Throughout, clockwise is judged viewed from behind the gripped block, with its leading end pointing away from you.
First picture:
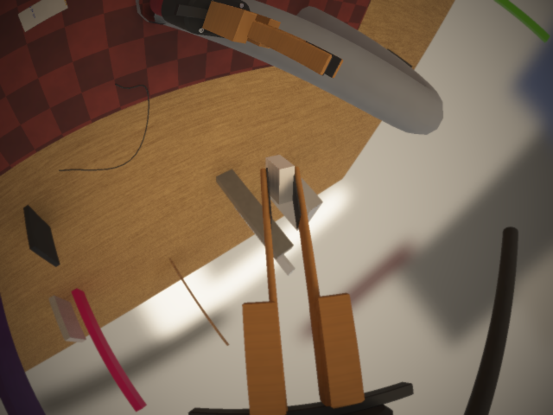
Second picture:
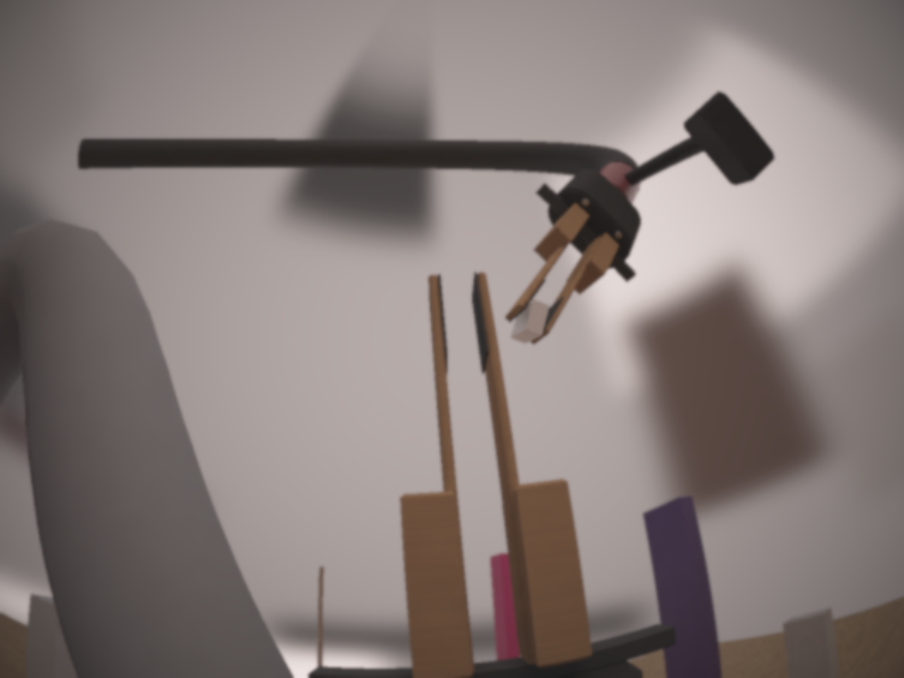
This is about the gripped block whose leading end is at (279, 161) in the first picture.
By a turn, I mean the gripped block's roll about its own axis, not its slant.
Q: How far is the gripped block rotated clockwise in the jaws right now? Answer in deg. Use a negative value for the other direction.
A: 23
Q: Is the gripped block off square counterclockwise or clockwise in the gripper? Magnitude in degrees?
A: clockwise, 23 degrees
